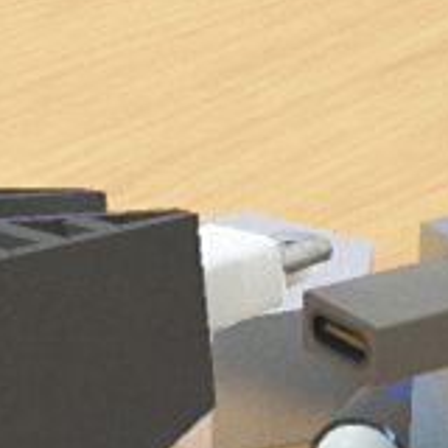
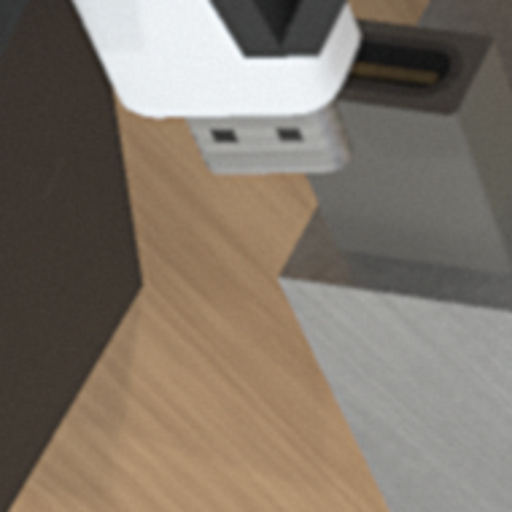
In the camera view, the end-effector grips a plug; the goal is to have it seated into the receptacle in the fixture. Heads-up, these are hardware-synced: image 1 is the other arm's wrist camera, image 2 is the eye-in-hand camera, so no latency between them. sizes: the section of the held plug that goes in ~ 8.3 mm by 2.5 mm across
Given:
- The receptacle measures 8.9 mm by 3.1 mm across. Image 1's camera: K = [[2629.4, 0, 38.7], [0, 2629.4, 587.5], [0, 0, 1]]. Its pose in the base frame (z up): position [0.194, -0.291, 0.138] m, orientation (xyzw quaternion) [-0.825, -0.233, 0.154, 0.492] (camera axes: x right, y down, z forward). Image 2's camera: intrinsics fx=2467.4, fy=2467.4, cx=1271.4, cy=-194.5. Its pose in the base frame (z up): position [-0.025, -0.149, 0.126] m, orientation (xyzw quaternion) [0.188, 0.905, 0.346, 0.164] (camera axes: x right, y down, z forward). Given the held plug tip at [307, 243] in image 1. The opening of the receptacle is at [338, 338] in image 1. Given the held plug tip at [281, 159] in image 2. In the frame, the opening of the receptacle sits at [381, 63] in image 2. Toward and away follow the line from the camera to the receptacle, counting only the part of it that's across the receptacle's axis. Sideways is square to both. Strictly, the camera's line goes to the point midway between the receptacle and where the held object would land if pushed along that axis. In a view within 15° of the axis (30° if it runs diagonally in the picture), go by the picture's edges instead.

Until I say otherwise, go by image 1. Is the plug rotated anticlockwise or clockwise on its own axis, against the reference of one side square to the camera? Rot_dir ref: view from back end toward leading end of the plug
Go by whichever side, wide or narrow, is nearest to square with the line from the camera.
clockwise
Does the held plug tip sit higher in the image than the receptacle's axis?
yes
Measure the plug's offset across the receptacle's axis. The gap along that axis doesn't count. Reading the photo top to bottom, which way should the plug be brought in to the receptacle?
Toward the bottom
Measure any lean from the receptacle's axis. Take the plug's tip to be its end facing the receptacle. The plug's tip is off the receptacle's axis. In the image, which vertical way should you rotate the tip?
Down
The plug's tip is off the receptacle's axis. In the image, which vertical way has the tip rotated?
Up
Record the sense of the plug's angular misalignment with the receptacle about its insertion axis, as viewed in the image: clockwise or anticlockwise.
anticlockwise
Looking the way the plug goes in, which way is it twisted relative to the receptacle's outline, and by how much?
Counterclockwise, 10°
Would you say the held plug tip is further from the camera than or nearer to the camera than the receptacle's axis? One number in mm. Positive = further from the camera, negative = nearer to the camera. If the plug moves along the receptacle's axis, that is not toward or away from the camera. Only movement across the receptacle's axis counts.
-4.8
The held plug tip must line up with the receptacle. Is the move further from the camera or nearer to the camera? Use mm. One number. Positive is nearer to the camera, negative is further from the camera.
-4.8
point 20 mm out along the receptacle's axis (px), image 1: [164, 384]
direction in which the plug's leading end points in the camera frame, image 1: [0.84, -0.34, 0.43]
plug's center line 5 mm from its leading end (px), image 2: [255, 97]
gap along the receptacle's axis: 4.1 mm
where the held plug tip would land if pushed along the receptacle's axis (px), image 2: [301, 203]
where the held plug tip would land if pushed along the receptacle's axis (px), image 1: [342, 234]
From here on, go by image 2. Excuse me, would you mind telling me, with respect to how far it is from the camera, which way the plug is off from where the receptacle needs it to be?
Too near the camera
